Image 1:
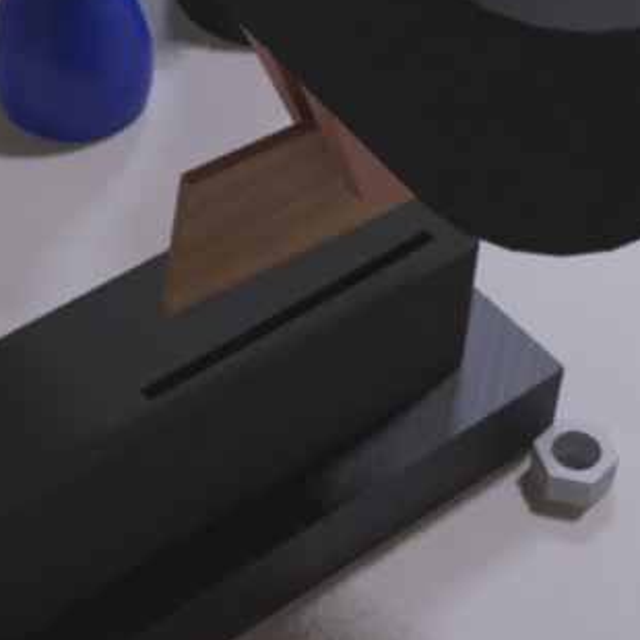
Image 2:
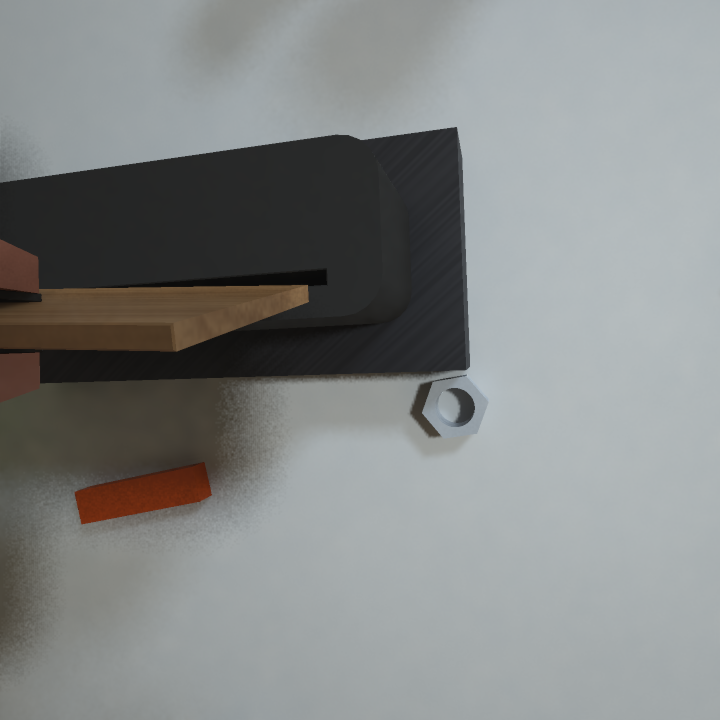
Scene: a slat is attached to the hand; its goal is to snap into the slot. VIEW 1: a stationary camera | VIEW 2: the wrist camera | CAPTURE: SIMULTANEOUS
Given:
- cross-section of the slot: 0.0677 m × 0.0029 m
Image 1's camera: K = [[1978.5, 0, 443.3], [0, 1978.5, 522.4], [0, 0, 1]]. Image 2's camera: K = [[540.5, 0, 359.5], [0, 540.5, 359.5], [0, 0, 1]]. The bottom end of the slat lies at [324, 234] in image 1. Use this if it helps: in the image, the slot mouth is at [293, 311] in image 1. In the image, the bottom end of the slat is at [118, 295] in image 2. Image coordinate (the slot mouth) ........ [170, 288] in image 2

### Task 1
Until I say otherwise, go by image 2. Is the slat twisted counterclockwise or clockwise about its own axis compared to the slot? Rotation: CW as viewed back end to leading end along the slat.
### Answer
clockwise
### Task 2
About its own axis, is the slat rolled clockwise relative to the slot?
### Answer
yes
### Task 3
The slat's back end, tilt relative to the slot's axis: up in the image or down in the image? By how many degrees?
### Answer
11° down
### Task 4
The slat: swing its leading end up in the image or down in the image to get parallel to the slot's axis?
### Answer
down
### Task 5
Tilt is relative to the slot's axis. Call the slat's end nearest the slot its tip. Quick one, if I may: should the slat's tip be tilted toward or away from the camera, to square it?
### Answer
Toward
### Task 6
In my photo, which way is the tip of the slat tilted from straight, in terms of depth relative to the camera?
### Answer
Away from the camera
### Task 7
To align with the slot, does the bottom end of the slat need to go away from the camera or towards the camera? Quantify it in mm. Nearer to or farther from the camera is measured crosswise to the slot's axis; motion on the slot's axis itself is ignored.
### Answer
4 mm away
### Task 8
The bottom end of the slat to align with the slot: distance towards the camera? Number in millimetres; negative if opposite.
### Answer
-4
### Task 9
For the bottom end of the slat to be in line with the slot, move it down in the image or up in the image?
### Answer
up
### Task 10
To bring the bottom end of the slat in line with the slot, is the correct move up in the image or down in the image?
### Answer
up
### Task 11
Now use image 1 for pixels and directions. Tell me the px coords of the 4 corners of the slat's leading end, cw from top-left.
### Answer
[162, 304], [466, 159], [474, 170], [170, 316]
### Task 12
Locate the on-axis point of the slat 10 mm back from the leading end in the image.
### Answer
[333, 201]
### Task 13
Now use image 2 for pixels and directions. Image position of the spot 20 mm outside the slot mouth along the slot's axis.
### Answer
[102, 277]
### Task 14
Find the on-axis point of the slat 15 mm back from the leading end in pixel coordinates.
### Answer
[49, 307]
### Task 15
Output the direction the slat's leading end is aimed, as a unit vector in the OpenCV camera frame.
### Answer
[0.23, -0.22, 0.95]
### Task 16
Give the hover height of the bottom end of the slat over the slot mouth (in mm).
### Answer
21
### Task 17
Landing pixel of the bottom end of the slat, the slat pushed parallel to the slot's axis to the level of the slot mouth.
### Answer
[186, 304]
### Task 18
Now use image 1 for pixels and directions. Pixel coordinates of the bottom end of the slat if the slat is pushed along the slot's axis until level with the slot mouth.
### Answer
[320, 313]
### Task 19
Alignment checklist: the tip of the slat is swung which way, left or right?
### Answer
left
